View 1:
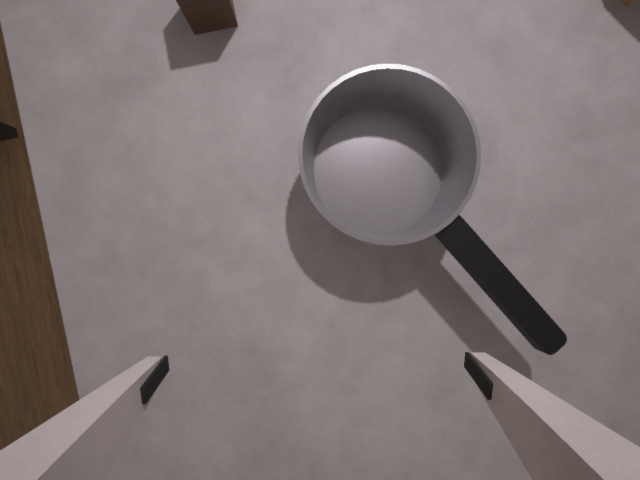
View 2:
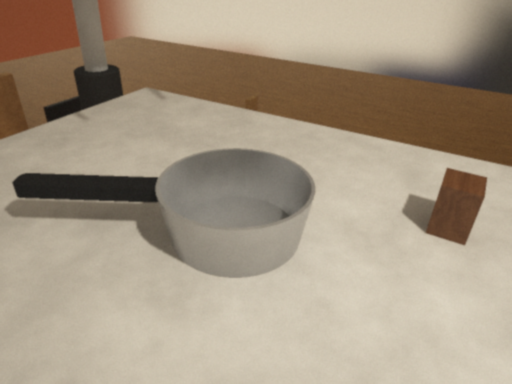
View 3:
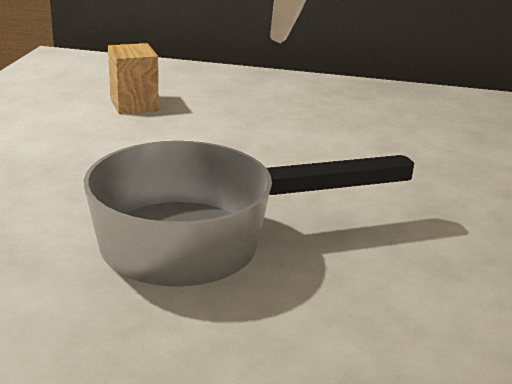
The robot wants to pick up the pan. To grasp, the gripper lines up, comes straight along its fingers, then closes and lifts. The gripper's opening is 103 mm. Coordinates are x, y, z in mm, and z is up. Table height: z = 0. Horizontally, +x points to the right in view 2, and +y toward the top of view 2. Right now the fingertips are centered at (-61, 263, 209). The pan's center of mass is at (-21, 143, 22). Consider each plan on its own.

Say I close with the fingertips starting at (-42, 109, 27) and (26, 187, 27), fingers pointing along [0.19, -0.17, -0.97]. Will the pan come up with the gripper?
No

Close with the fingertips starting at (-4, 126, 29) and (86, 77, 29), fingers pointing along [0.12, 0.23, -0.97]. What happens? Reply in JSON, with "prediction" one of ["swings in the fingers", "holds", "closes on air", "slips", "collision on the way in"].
{"prediction": "swings in the fingers"}

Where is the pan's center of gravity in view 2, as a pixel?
(227, 214)

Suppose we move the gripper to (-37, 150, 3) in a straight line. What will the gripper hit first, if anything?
The pan

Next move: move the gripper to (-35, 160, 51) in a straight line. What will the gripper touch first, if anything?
The pan
